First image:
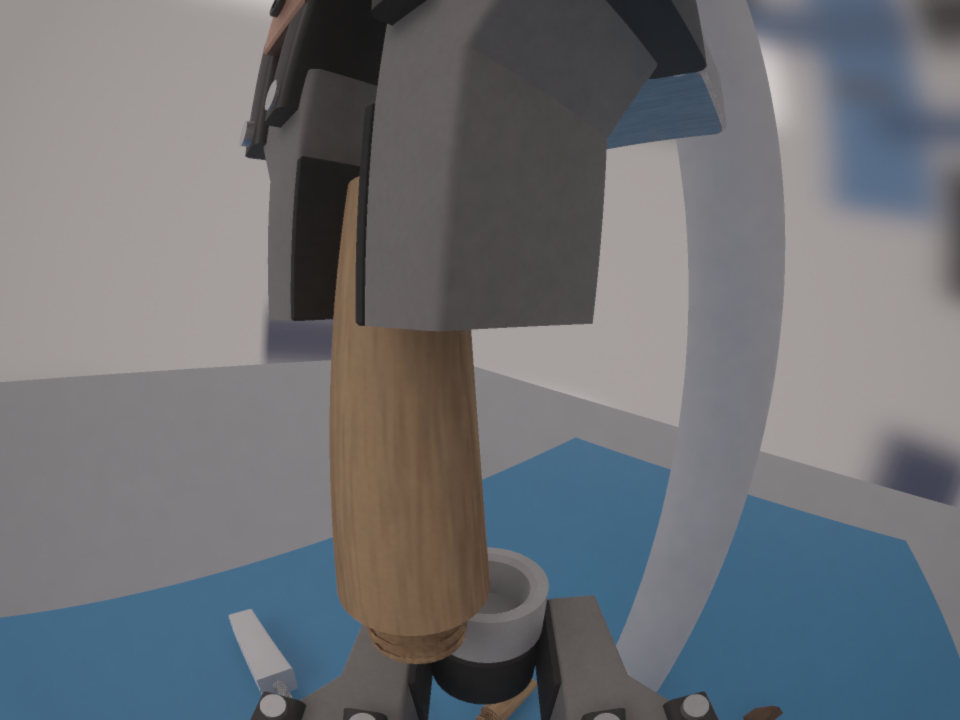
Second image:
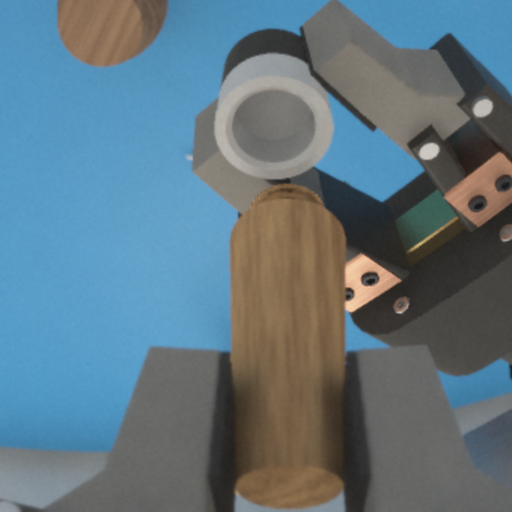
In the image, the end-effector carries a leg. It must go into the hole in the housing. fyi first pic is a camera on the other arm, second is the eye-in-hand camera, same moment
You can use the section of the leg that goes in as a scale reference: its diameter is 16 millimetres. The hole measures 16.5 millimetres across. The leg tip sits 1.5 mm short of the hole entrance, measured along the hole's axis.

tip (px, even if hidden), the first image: (417,630)
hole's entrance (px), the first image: (487,581)
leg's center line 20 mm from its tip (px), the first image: (409,529)
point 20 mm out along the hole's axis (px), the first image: (492,491)
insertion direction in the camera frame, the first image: [-0.04, 0.99, 0.16]
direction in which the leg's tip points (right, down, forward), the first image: [-0.02, 0.99, 0.14]
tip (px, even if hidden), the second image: (287,212)
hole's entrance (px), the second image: (273,130)
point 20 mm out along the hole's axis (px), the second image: (275,187)
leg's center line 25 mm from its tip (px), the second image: (288,295)
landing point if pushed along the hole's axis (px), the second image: (287,208)
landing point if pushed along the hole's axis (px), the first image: (418,636)

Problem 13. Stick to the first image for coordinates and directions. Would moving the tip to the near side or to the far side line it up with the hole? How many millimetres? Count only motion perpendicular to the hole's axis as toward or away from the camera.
far side, 15.1 mm

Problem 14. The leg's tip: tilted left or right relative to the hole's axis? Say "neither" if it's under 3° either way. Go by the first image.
neither

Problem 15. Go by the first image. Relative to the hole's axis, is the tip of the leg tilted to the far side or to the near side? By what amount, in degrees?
near side, 1°

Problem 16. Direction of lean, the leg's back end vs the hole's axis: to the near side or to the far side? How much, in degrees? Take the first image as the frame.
far side, 1°

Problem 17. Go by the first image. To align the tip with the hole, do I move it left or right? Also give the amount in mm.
right, 12.1 mm

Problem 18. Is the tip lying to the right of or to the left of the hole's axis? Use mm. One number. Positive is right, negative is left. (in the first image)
-12.1

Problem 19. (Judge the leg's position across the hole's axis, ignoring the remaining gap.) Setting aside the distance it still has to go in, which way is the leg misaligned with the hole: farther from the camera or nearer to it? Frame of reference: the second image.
Farther

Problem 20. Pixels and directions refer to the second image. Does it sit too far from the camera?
Yes.
